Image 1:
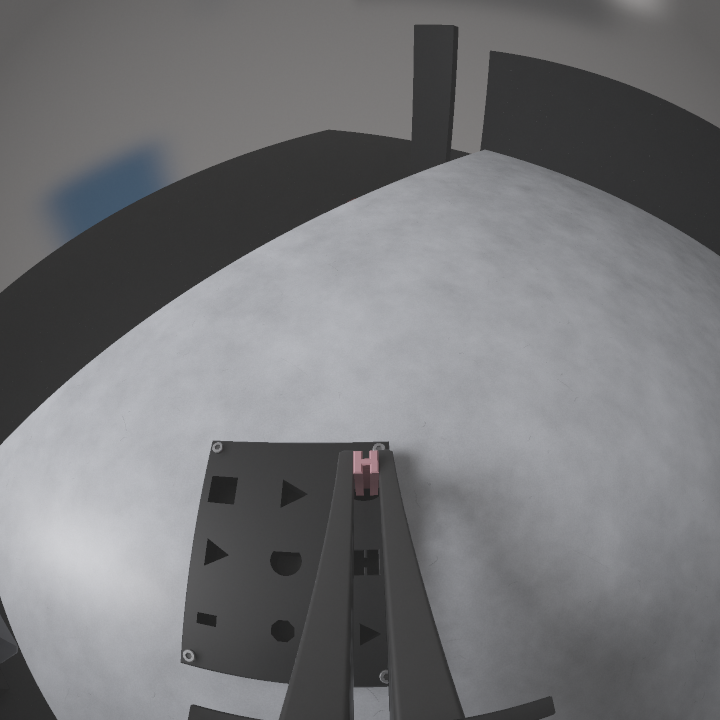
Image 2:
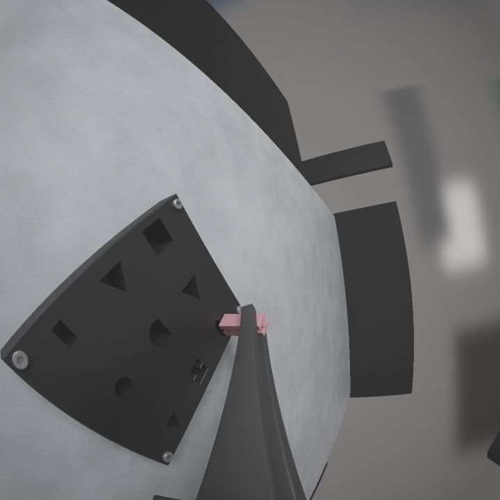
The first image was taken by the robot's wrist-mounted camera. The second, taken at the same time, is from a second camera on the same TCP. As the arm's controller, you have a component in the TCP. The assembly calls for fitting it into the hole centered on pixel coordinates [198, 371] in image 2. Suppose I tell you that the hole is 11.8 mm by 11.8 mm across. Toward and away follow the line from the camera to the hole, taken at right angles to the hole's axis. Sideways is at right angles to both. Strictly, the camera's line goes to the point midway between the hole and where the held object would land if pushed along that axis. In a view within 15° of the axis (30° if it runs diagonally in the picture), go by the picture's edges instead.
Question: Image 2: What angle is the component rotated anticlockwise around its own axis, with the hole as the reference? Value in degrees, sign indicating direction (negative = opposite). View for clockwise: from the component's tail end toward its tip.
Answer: 0
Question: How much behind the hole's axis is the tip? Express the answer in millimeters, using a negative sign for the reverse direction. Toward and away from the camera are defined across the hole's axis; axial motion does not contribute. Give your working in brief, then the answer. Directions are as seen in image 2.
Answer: Tip at x=224, y=324, hole at x=198, y=371
Gap along the axis ≈ 0.1 mm
Pushed straight in, it lands at x=224, y=324
Its miss has a component of 21.6 px away from the viewer
Scale that way ≈ 1.01 px/mm
Offset = 21.6 / 1.01 = 21.4 mm
=> 21.4
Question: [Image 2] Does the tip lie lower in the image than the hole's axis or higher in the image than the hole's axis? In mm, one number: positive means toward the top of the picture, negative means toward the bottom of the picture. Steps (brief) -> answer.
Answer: Tip at x=224, y=324, hole at x=198, y=371
Gap along the axis ≈ 0.1 mm
Pushed straight in, it lands at x=224, y=324
Its miss has a component of 49.2 px toward the top of the picture
Scale that way ≈ 1.56 px/mm
Offset = 49.2 / 1.56 = 31.5 mm
=> 31.5
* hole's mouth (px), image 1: x=365, y=562
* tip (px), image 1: x=366, y=485
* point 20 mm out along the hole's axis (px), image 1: x=365, y=556
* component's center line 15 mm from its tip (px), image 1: x=366, y=474
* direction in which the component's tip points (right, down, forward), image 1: [0.03, 0.66, 0.75]
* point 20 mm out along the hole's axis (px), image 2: x=226, y=376
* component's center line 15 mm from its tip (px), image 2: x=243, y=324
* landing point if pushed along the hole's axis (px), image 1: x=366, y=486
